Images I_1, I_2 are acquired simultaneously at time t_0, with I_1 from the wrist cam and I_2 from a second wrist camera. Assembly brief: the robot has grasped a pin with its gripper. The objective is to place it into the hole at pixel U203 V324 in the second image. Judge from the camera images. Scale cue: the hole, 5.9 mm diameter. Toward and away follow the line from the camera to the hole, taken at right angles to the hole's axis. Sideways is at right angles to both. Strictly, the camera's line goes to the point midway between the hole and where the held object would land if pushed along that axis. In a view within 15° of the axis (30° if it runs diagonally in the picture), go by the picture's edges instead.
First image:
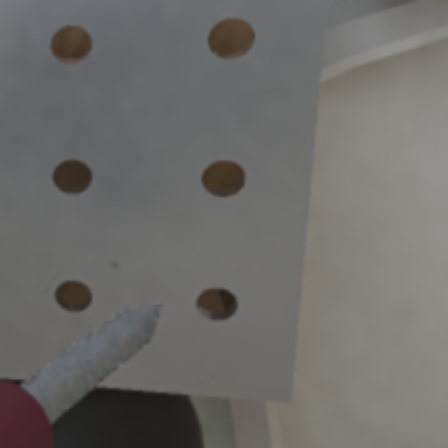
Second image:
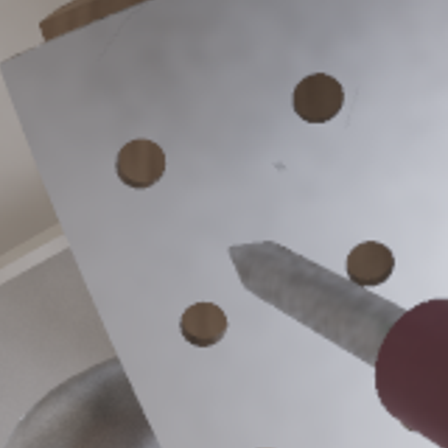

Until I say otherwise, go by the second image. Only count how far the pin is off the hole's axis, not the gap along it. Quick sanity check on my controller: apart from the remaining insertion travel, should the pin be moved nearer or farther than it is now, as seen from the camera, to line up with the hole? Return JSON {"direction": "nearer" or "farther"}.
{"direction": "farther"}
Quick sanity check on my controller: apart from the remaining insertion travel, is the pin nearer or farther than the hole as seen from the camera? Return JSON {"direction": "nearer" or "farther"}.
{"direction": "nearer"}
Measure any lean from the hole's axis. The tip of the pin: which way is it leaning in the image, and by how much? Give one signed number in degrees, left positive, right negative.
26°
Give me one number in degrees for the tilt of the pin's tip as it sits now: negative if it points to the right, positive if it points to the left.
+26°
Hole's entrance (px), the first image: (223, 178)
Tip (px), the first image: (159, 306)
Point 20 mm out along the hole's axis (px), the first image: (241, 238)
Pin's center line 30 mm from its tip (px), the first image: (48, 393)
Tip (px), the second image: (231, 249)
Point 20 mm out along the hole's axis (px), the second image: (192, 401)
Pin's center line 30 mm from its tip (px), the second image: (378, 332)
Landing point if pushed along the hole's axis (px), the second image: (238, 201)
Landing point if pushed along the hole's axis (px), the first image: (154, 253)
